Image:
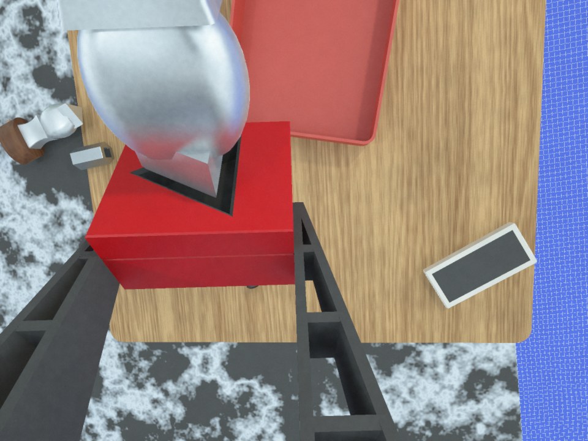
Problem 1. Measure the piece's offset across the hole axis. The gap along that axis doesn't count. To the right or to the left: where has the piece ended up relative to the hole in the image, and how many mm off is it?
To the left, 1.1 mm
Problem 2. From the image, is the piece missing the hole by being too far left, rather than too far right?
Yes
